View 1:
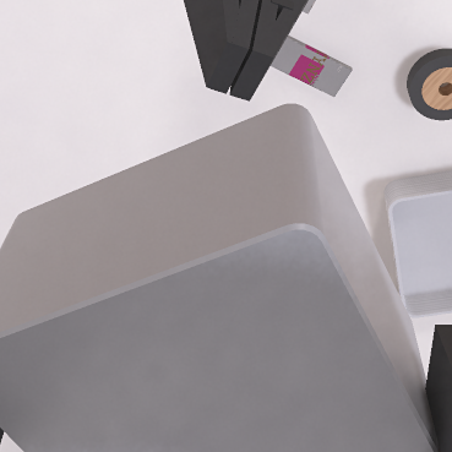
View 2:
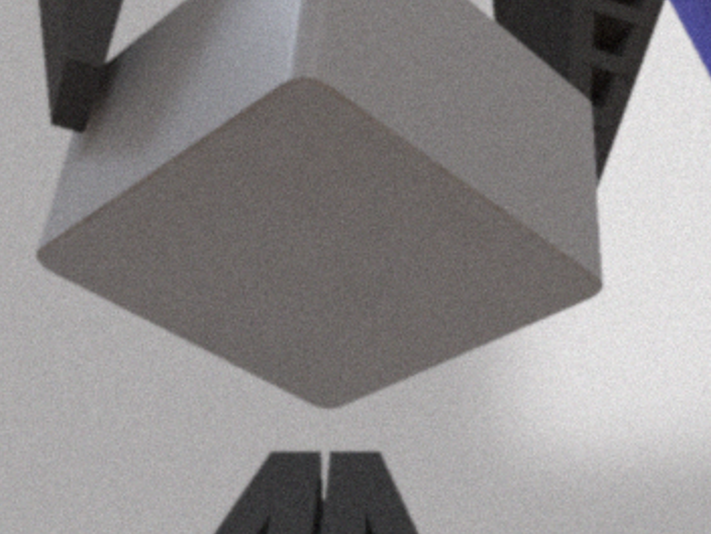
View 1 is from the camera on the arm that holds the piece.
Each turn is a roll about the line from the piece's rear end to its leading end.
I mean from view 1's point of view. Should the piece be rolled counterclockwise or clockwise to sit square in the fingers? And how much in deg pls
Clockwise, 25°
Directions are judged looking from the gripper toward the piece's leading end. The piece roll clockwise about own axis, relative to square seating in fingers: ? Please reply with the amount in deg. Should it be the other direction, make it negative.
-25
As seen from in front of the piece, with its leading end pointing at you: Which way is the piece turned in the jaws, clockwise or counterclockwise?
Clockwise
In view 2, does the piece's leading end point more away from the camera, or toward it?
Toward
